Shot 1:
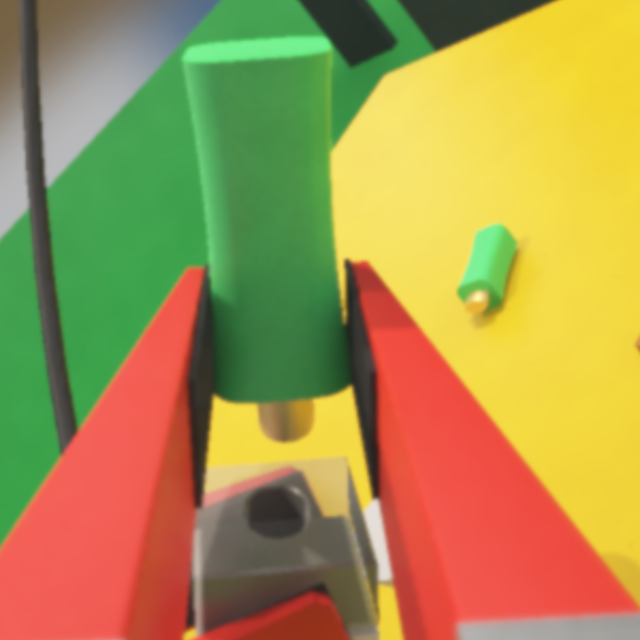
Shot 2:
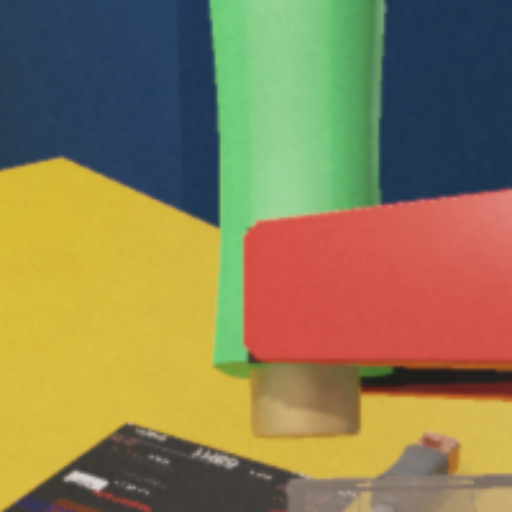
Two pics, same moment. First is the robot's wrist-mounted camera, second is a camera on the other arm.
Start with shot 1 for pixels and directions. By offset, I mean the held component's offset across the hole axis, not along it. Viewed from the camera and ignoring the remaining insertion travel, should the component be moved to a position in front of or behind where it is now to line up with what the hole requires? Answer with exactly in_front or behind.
in_front

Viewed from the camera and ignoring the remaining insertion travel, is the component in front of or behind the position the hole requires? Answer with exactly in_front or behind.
behind
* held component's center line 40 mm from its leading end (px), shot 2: [300, 85]
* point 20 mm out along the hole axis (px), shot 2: [411, 303]
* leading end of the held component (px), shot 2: [306, 435]
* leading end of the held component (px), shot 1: [287, 422]

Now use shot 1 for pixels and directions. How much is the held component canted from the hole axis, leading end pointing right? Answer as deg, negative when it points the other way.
2
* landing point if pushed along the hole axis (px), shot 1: [288, 462]
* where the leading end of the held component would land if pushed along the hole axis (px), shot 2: [306, 488]

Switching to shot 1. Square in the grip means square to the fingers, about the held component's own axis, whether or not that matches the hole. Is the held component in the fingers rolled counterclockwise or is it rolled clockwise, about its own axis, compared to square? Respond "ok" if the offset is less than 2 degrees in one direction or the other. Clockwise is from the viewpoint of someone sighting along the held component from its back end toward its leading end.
ok
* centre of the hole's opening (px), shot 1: [276, 510]

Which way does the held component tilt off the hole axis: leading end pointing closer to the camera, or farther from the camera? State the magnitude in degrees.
0 degrees

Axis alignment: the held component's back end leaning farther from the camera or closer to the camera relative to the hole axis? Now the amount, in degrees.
0 degrees

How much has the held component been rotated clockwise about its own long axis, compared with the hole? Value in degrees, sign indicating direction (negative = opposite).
4
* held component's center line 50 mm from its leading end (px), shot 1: [257, 52]
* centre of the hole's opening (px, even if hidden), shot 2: [415, 483]

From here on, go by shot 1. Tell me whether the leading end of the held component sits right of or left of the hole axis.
right

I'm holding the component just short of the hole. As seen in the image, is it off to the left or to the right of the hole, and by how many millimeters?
To the right, 1.8 mm

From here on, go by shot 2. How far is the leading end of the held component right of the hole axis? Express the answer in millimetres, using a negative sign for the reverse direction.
-11.9

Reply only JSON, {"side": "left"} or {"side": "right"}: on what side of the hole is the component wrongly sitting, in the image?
{"side": "left"}
